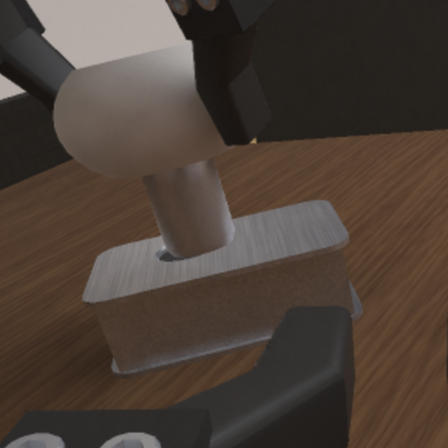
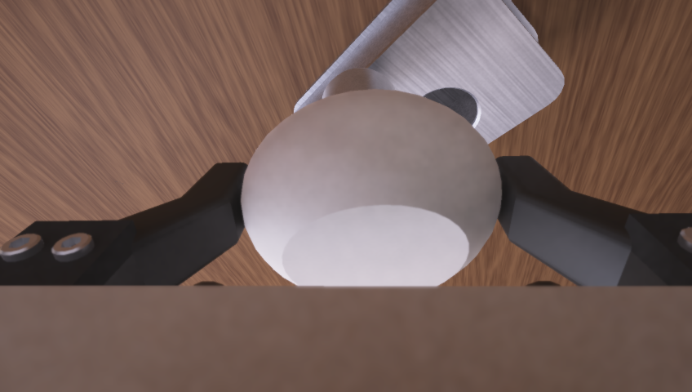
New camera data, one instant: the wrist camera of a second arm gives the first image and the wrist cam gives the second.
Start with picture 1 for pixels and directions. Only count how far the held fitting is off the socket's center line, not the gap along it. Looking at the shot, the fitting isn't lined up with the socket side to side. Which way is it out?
Right

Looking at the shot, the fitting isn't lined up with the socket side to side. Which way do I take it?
Left

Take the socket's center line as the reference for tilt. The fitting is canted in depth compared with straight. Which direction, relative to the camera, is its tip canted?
Toward the camera

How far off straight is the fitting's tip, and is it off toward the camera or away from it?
4°, toward the camera

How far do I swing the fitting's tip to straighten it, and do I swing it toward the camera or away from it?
4°, away from the camera

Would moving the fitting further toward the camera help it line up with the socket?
No
